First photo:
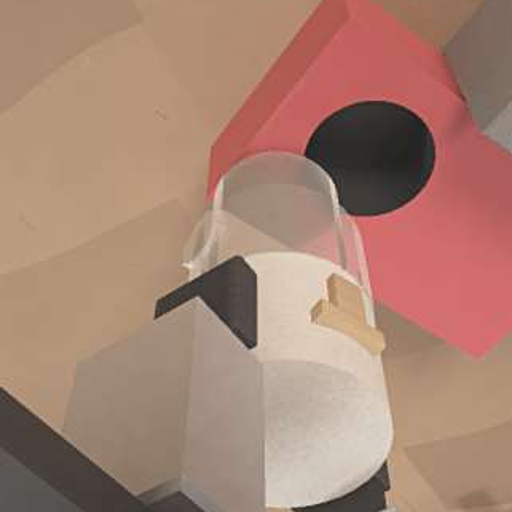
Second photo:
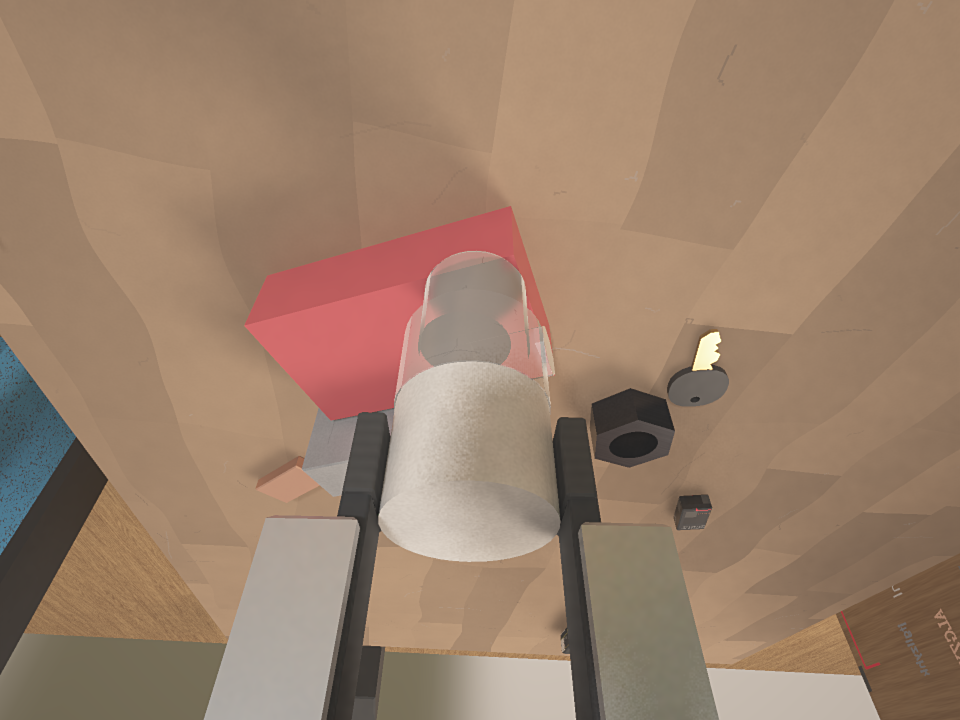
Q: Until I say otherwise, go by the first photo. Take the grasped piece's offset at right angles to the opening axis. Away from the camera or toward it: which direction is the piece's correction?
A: Toward the camera.
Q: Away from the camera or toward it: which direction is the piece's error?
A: Away from the camera.
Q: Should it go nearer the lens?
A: Yes
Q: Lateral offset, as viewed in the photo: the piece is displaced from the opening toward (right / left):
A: Left
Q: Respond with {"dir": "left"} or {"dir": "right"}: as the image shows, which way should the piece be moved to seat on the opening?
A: {"dir": "right"}
